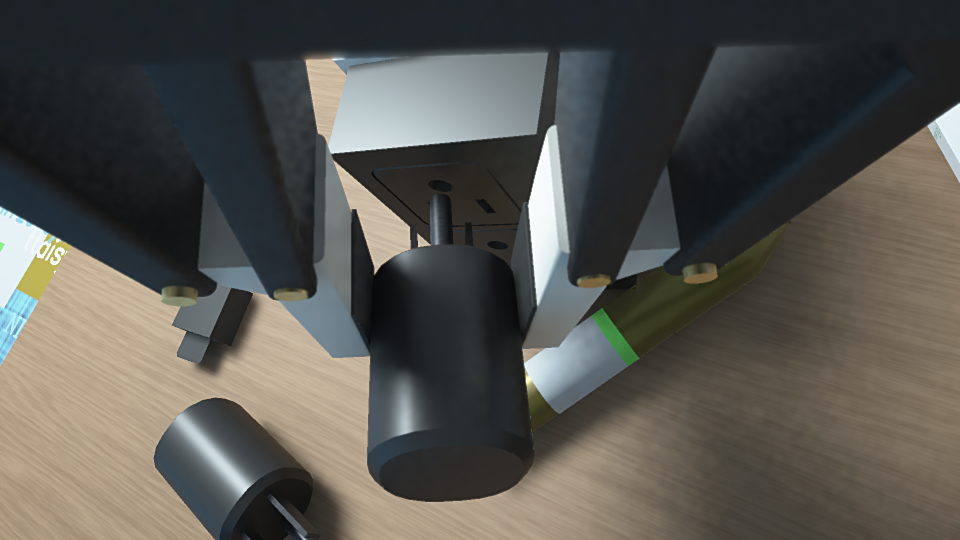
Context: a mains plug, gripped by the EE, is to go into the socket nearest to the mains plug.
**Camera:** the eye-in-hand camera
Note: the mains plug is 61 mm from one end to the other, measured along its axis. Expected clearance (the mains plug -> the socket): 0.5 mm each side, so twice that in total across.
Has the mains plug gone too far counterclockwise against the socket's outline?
No
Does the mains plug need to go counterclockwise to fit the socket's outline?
Yes
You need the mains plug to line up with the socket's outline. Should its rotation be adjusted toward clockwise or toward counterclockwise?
It should be adjusted toward counterclockwise.
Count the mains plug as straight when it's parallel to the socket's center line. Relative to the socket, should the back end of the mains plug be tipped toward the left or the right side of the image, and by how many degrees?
Toward the left side, 10.0 degrees
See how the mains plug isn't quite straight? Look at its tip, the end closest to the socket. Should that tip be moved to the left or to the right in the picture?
Right
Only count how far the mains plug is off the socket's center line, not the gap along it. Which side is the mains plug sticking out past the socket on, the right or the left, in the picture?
left
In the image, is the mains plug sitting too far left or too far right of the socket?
Left
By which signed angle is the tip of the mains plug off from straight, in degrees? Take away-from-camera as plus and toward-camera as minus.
+18.5°
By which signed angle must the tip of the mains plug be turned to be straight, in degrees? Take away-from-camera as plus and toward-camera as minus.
-18.5°
